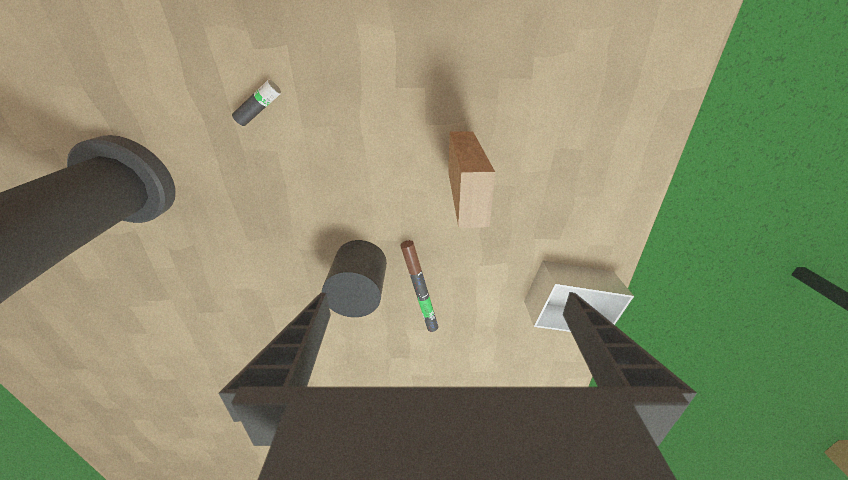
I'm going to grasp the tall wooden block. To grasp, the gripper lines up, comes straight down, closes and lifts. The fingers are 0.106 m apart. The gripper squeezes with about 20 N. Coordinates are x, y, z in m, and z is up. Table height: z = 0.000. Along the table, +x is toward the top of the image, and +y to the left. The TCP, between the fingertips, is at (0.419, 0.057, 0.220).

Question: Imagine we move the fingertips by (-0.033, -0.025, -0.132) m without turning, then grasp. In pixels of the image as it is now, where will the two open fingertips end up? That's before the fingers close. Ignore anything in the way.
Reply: (402, 225) and (528, 225)

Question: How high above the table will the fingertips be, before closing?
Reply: 0.088 m

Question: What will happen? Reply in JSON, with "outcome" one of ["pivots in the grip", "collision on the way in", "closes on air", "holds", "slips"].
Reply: {"outcome": "closes on air"}
